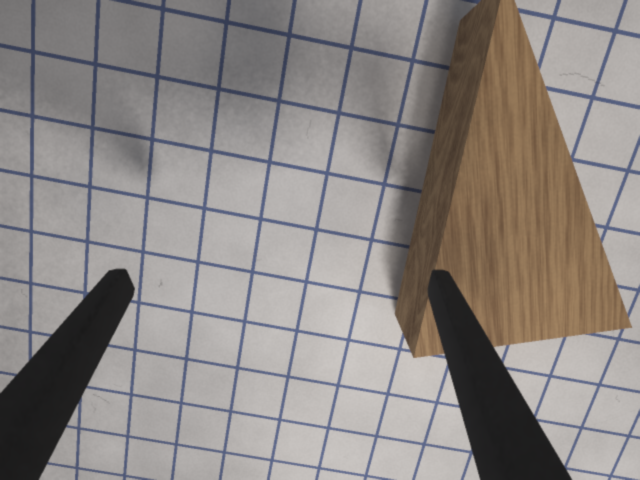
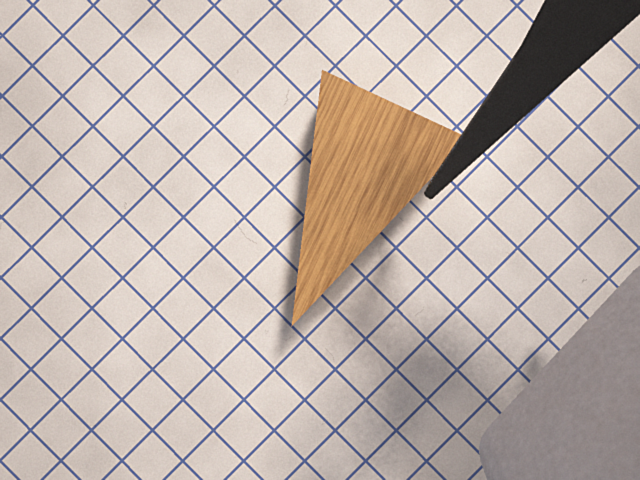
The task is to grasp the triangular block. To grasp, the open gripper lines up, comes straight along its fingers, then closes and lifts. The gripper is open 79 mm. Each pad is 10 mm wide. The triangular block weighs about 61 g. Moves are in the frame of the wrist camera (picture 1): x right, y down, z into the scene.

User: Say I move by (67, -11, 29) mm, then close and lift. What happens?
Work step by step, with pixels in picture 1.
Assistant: Open fingertips: (370, 238) and (603, 239)
Their height above the table: 10 mm
Way in: clear.
The fingers overlap it by 27 mm from their tips.
Width at the pads: 57 mm
Once gripped, the pads press on it about 20° from head-on.
Weight: about 61 g
Center of mass: (492, 227)
The pads can hold that.
Answer: It's held firmly, and lifts cleanly.
